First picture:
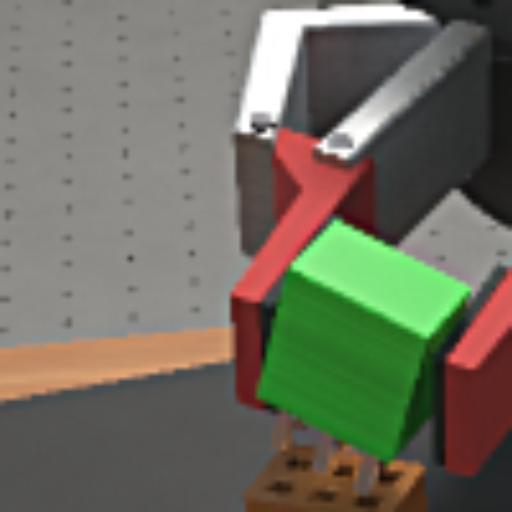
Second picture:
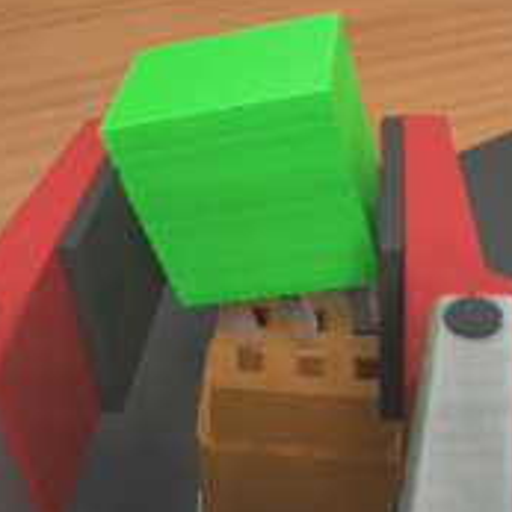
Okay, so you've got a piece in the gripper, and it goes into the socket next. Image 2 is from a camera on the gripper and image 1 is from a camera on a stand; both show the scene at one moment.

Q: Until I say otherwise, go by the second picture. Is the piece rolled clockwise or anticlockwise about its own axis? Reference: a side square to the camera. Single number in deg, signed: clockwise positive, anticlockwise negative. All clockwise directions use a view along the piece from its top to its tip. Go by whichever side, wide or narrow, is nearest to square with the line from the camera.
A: +19.3
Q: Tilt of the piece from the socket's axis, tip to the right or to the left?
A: right
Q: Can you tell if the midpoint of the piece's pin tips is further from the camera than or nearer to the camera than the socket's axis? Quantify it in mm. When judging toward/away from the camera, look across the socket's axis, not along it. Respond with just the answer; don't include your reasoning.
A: further, 1 mm
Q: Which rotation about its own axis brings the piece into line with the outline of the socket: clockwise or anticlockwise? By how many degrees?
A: anticlockwise, 2.9°
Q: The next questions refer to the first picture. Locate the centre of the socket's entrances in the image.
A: (334, 481)
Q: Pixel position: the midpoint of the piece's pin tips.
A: (331, 456)
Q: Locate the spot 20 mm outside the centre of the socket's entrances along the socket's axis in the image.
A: (323, 378)
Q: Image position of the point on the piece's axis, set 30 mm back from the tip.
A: (370, 318)
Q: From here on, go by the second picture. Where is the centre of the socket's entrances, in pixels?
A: (310, 341)
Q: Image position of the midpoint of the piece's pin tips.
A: (310, 309)
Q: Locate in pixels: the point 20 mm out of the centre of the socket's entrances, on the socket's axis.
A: (322, 235)
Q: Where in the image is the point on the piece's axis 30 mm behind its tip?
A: (243, 128)
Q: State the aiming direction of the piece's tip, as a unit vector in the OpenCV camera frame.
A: [0.20, 0.77, 0.61]
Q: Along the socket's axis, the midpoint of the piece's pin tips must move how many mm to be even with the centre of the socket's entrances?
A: 5 mm
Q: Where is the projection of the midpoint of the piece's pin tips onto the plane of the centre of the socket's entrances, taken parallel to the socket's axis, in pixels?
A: (307, 336)
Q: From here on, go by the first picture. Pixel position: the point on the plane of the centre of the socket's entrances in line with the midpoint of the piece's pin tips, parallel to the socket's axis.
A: (334, 484)
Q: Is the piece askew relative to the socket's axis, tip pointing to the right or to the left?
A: left
